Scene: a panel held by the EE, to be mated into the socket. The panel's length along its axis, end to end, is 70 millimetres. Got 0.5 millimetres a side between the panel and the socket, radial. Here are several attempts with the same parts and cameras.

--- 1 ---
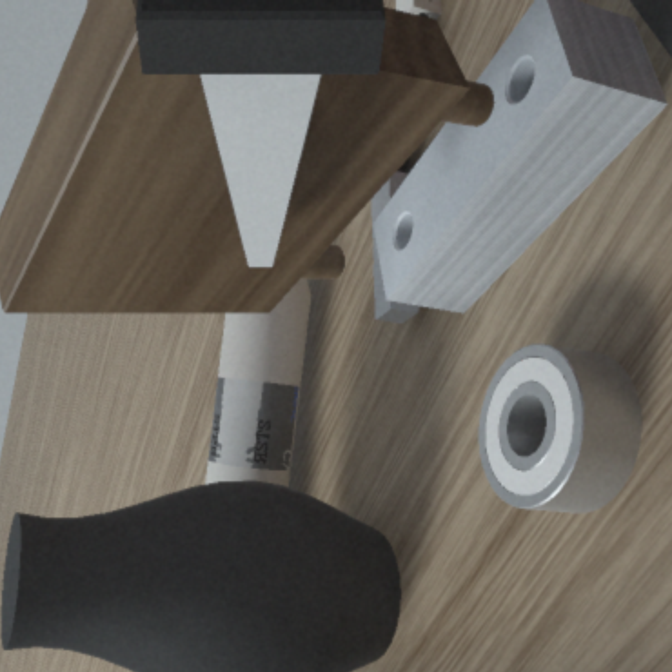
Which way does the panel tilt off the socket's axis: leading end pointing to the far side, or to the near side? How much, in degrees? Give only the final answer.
far side, 16°

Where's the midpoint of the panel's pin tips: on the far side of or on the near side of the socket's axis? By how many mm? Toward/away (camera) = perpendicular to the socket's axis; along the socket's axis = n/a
near side, 17.0 mm

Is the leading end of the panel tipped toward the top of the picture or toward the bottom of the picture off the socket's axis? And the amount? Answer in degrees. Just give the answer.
up, 4°
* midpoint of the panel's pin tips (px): (401, 191)

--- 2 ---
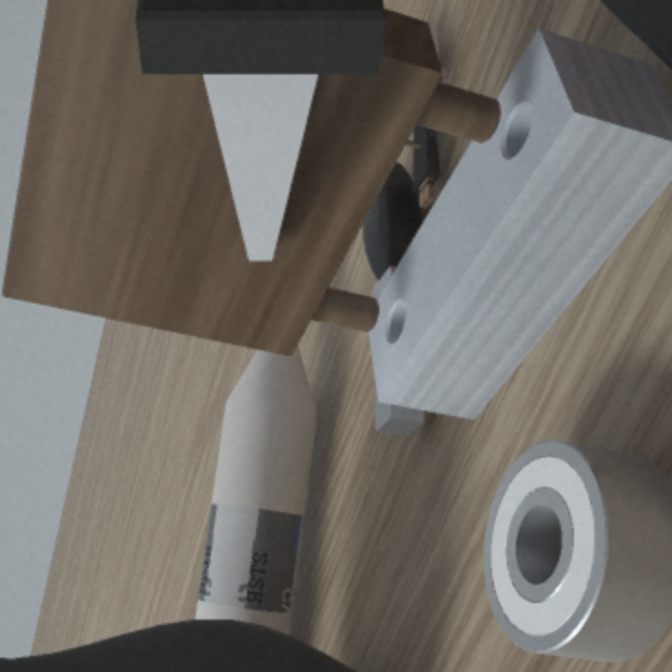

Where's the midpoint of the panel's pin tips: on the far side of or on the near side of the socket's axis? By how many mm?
near side, 0.1 mm

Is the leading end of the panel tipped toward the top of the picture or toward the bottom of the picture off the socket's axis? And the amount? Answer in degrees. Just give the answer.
down, 1°
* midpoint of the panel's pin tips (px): (426, 229)

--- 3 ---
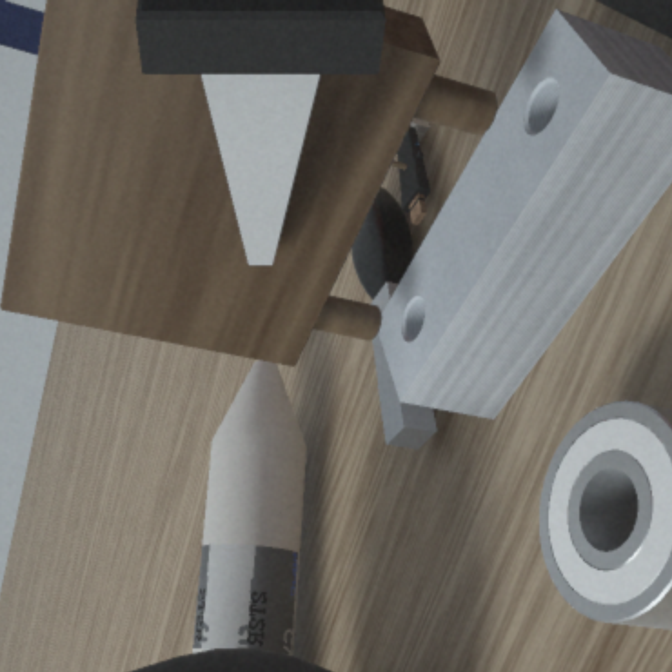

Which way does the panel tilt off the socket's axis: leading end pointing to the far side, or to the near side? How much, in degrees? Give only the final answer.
near side, 4°

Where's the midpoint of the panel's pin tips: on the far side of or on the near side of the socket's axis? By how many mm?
far side, 1.4 mm

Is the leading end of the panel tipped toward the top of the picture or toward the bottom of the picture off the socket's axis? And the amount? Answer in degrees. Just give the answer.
up, 1°
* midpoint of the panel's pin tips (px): (426, 229)

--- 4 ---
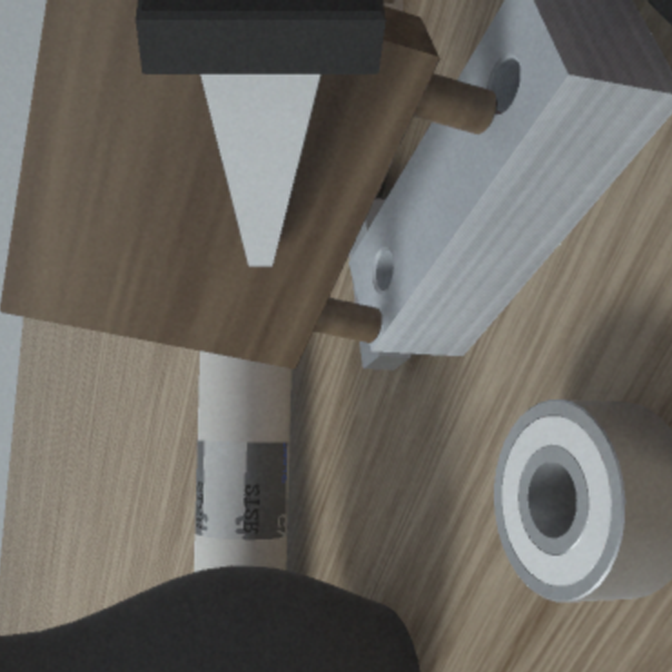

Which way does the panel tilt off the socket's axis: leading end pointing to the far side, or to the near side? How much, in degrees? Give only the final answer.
near side, 6°

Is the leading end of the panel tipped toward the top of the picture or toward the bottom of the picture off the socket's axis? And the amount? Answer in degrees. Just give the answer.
down, 7°
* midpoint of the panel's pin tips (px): (426, 229)

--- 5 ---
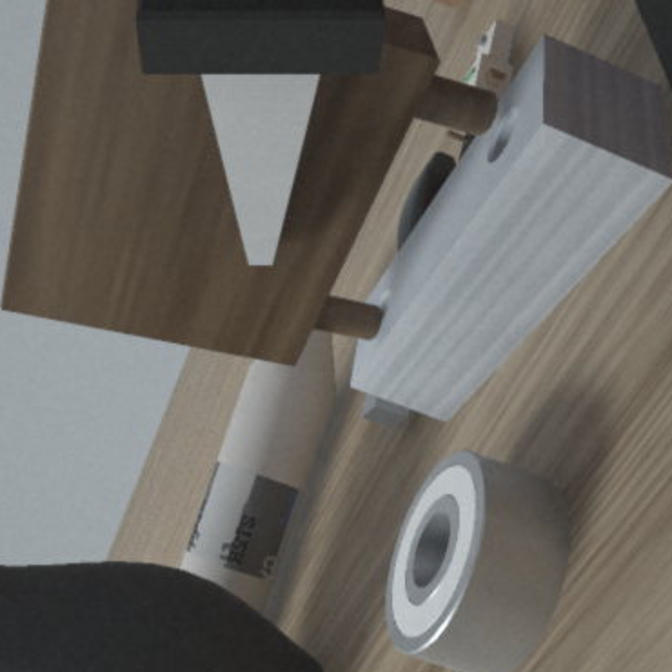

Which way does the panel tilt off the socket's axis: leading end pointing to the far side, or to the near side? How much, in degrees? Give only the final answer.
far side, 9°

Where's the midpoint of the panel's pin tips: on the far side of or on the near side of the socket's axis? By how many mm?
0.0 mm

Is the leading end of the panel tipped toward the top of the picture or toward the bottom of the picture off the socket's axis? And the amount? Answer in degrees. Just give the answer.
up, 7°
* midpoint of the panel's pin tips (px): (426, 229)

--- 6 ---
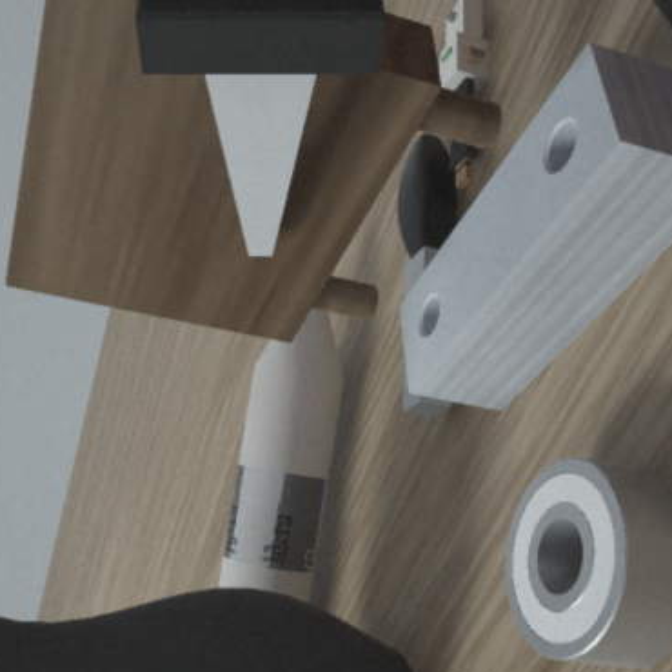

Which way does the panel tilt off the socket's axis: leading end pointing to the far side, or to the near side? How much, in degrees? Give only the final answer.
0°

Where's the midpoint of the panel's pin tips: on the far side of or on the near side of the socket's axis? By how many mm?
0.0 mm

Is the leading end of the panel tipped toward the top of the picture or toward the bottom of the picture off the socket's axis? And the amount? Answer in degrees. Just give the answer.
0°
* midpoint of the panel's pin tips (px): (425, 224)
